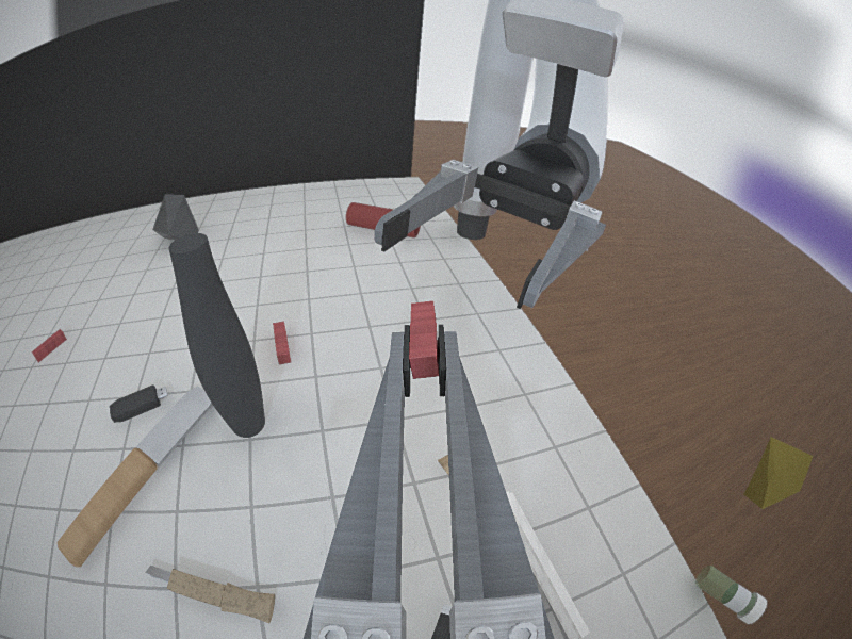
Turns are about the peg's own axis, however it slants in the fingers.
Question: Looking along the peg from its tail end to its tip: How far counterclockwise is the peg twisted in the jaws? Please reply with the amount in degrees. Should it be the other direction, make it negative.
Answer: +6.9

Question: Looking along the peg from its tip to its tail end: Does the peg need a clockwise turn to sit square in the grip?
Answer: No
